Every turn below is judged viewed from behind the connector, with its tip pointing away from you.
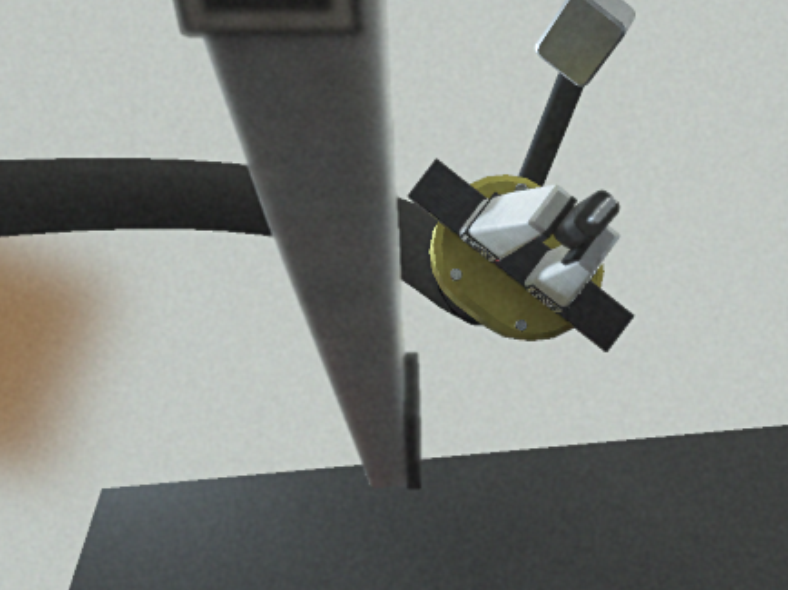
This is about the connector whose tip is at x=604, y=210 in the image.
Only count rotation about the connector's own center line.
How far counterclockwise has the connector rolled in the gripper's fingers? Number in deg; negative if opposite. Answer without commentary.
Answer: +4
